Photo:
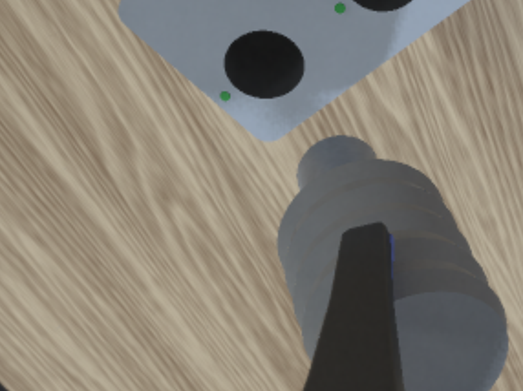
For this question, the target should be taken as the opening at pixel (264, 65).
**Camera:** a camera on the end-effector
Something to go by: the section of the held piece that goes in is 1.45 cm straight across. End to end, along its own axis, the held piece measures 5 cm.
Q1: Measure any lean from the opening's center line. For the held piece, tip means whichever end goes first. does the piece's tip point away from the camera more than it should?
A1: yes
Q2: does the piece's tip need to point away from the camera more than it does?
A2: no
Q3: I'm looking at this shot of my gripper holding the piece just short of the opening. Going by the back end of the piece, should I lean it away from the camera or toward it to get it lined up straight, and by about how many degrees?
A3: Away from the camera, 6°
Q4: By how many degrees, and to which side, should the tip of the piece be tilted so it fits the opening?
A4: 10° to the right
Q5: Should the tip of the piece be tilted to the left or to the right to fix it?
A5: The tip should be tilted to the right.
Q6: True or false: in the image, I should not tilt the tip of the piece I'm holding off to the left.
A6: True
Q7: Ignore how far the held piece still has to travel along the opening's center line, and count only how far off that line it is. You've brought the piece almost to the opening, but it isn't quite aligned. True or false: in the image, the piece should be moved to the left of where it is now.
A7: True
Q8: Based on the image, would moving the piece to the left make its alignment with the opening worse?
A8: No
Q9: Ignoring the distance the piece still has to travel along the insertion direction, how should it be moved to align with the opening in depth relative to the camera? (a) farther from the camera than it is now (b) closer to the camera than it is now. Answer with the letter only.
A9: b
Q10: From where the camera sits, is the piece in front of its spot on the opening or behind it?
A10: behind
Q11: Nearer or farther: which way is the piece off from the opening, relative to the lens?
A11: Farther
